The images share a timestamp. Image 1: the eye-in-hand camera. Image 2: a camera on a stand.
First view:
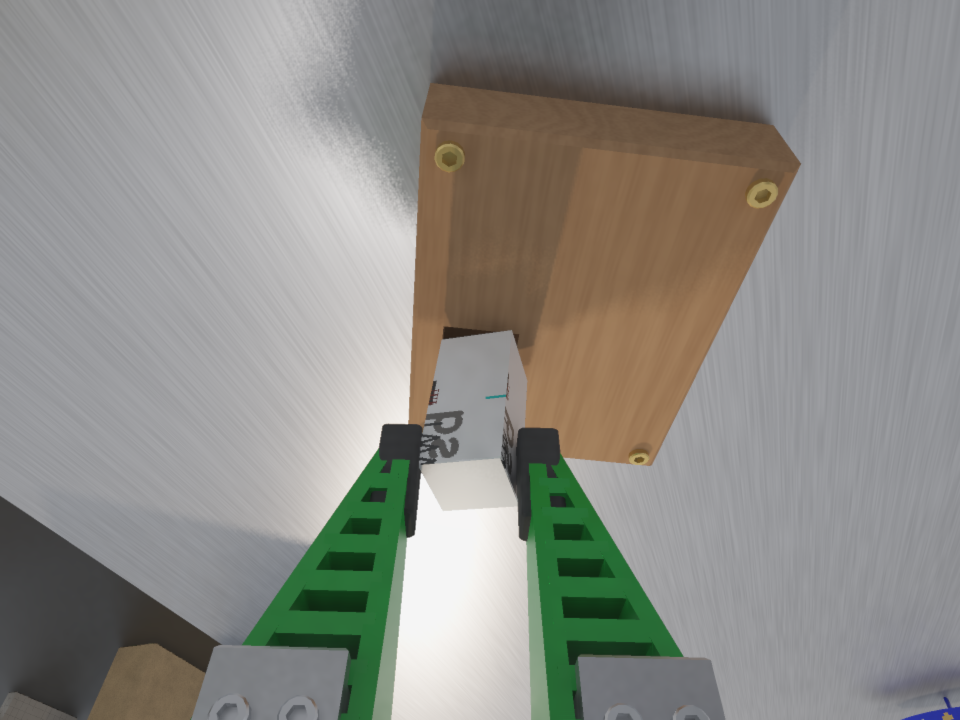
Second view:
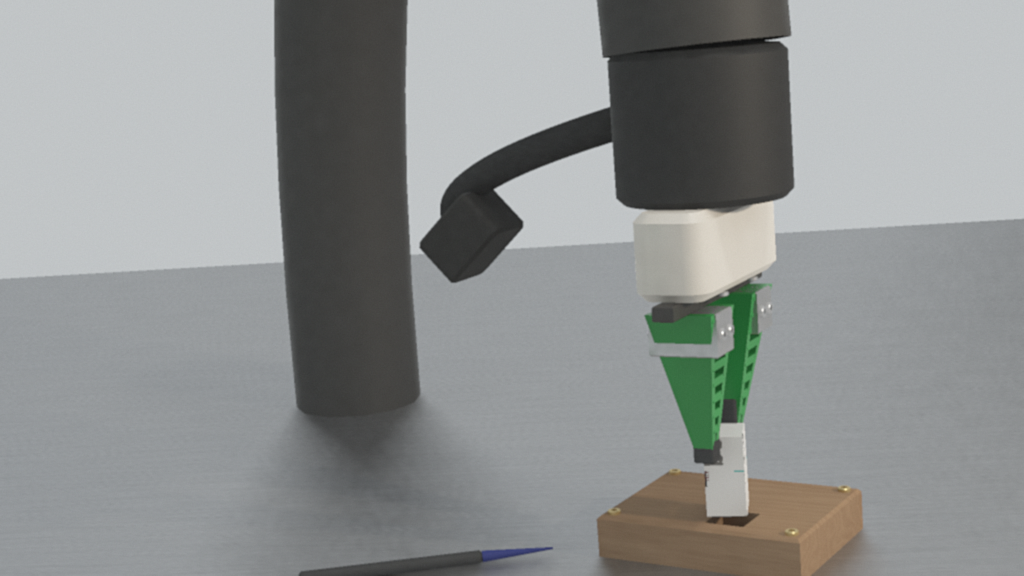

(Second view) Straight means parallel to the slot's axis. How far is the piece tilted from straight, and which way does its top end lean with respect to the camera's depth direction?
3 degrees, top end toward the camera
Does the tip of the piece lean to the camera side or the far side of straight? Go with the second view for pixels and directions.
It leans to the far side, by 3°.
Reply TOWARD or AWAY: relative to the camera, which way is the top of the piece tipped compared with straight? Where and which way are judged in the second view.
TOWARD
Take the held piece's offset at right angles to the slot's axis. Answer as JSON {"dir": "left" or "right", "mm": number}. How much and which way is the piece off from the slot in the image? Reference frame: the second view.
{"dir": "left", "mm": 2}
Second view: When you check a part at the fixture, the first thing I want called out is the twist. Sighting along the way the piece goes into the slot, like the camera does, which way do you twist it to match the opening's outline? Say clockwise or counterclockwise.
clockwise
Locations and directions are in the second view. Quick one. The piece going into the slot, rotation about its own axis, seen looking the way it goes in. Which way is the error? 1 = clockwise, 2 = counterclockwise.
2
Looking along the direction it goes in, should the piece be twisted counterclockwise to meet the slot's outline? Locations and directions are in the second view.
No.
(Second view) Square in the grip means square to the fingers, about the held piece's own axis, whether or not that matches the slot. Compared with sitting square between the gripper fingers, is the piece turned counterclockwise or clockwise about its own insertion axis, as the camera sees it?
Counterclockwise
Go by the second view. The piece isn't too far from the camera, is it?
Yes, it is.
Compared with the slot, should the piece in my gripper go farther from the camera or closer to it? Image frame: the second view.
It should go closer to the camera.
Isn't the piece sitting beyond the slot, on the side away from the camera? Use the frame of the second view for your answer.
Yes
